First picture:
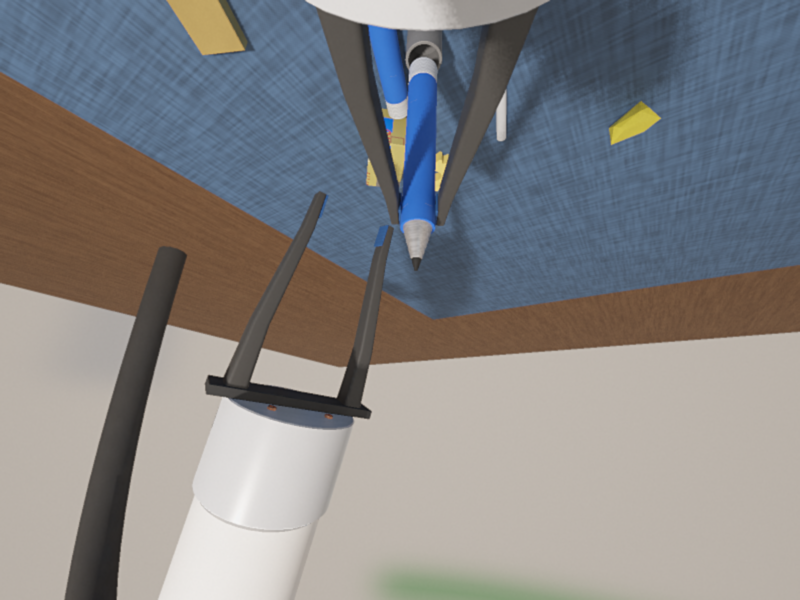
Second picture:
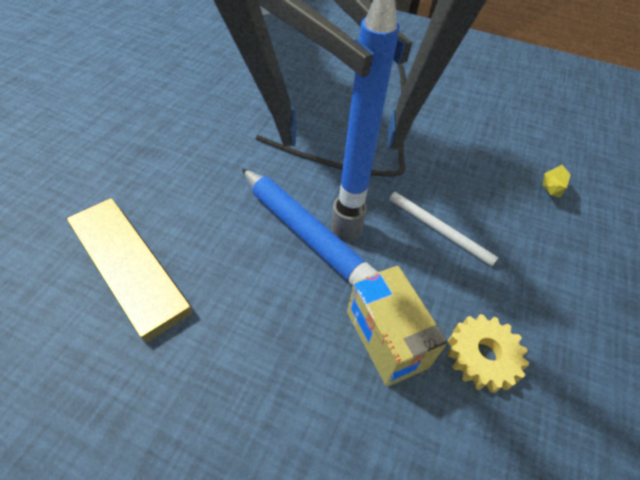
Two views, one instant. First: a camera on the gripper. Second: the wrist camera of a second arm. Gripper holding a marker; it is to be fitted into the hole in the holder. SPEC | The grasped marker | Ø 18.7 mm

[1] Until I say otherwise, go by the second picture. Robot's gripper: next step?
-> It's lined up and straight, so slide it straight in.
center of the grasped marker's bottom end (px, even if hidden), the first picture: (423, 70)
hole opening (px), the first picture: (423, 60)
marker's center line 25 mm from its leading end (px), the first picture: (422, 97)
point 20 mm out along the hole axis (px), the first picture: (422, 81)
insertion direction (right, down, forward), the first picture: [0.05, -0.93, 0.36]
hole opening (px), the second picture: (350, 206)
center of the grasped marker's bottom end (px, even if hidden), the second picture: (352, 199)
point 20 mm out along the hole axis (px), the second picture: (353, 187)
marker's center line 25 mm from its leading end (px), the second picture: (356, 173)
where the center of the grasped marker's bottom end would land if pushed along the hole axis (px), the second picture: (350, 207)
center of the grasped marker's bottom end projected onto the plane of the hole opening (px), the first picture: (423, 61)
